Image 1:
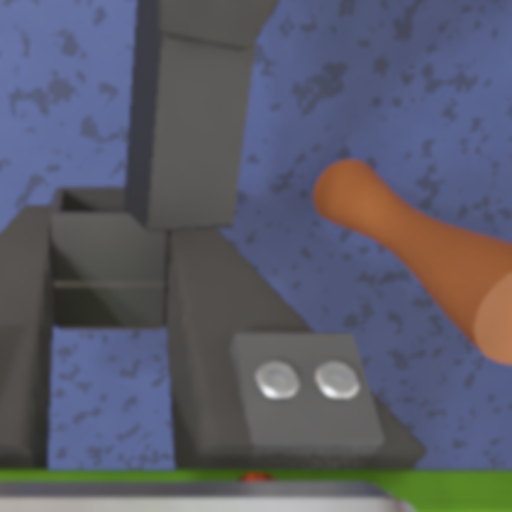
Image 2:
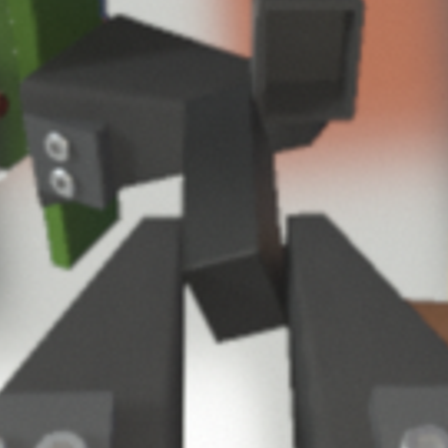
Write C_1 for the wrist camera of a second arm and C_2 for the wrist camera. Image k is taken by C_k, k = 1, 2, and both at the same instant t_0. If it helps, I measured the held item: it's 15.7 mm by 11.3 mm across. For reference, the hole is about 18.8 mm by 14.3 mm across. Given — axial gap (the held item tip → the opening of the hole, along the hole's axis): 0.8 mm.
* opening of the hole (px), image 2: (308, 64)
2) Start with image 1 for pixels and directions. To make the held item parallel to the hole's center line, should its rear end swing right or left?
left
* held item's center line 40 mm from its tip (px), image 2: (235, 285)
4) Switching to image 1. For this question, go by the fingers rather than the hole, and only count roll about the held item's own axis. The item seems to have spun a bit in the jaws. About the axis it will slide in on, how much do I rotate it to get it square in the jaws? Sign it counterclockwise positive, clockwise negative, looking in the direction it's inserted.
-18°
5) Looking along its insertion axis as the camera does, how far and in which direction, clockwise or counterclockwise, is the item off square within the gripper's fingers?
It's 18° counterclockwise off square in the fingers.
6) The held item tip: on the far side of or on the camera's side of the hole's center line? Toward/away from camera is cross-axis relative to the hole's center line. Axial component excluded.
camera's side
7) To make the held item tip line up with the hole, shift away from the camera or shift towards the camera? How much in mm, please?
away, 12.1 mm
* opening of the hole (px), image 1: (109, 200)
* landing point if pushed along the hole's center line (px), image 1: (176, 222)
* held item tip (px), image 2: (231, 128)
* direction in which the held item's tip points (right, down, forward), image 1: [-0.04, 0.93, 0.37]
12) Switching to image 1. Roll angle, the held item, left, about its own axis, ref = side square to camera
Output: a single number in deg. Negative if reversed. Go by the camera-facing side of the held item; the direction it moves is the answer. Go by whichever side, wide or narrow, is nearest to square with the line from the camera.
-26
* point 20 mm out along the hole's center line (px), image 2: (319, 126)
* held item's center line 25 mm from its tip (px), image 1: (190, 71)
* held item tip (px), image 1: (176, 218)
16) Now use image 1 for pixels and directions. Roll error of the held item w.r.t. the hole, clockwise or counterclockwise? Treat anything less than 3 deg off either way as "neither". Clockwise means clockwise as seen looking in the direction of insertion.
counterclockwise
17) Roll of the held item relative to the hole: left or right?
right
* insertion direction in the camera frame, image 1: [0.00, 0.93, 0.37]
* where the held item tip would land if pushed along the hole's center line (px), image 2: (230, 125)
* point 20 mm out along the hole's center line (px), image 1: (110, 94)
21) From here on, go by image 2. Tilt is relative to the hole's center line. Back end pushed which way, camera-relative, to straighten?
Toward the camera.
